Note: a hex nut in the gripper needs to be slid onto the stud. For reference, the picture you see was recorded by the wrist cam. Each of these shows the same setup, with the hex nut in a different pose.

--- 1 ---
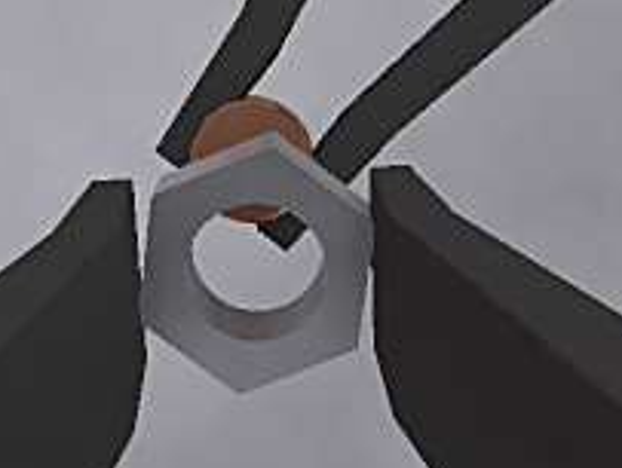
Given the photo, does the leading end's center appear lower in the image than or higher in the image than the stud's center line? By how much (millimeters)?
Lower, 10.6 mm
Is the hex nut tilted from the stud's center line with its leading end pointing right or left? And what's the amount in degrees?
Right, 1°
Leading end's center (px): (257, 247)

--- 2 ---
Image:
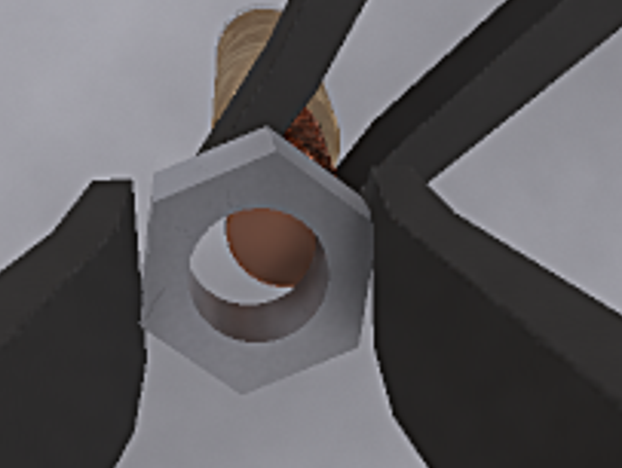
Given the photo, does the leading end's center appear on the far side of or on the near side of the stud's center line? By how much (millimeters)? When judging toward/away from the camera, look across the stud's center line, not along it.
Far side, 0.1 mm
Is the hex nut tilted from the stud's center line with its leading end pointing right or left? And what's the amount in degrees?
Left, 3°
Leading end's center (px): (250, 242)

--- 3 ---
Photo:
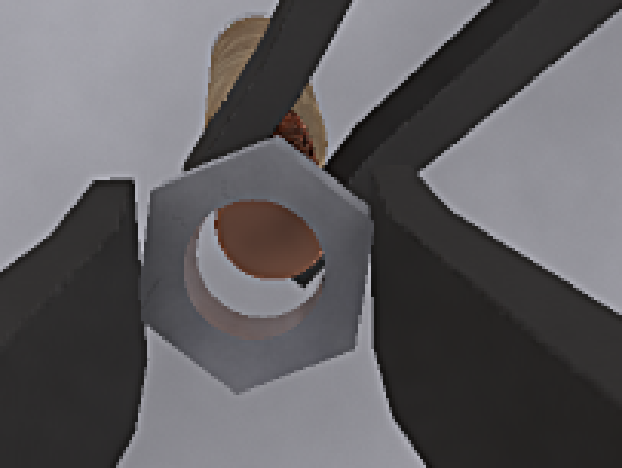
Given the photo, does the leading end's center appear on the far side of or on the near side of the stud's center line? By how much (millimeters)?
Near side, 0.5 mm
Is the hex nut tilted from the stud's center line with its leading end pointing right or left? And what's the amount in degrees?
Right, 4°
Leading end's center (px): (261, 253)

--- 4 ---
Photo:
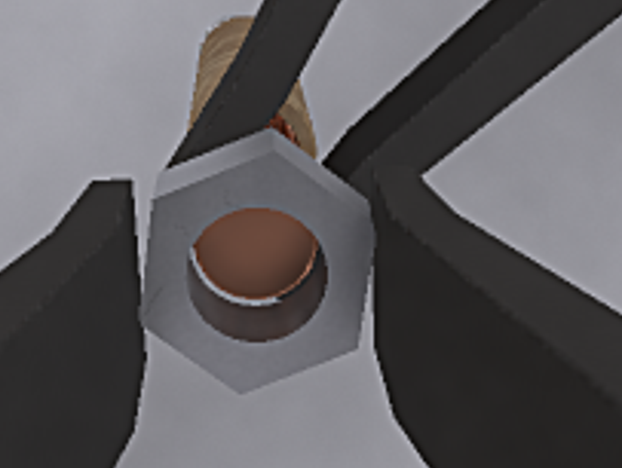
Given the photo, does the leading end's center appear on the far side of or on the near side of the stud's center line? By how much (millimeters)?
Far side, 0.1 mm
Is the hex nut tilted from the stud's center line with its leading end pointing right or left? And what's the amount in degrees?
0°
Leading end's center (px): (255, 243)

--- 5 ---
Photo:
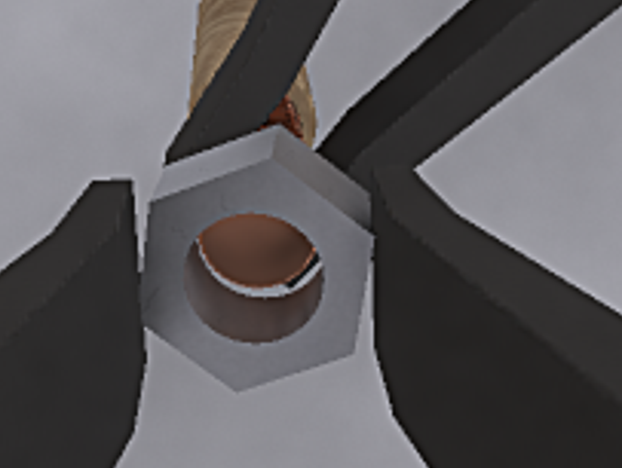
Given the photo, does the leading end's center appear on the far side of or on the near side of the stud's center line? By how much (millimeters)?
Near side, 1.5 mm
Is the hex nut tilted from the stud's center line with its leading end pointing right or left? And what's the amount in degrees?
Right, 6°
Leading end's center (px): (262, 237)

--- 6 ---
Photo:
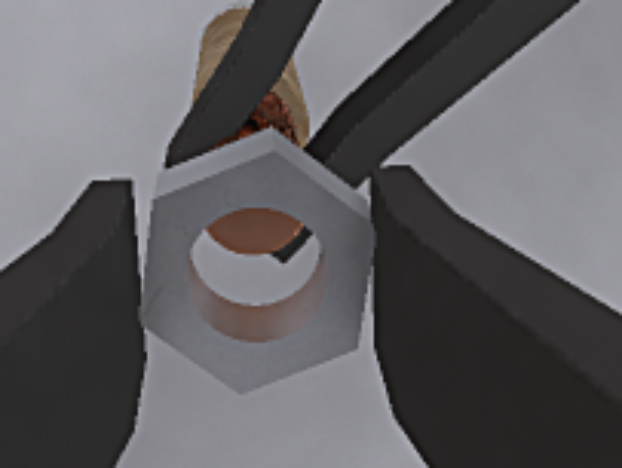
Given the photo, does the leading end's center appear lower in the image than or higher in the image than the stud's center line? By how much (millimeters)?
0.0 mm
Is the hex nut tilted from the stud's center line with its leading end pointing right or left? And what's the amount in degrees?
0°
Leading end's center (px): (255, 243)

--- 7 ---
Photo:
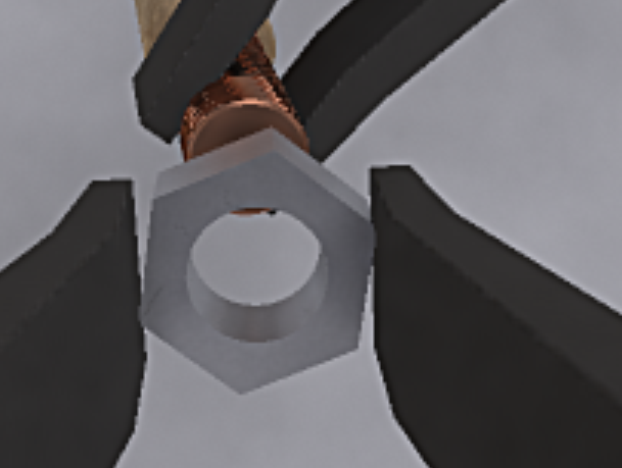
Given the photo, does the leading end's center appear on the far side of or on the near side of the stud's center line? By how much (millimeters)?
Far side, 8.3 mm
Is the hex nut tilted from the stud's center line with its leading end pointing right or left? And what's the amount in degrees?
Right, 4°
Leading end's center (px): (255, 243)
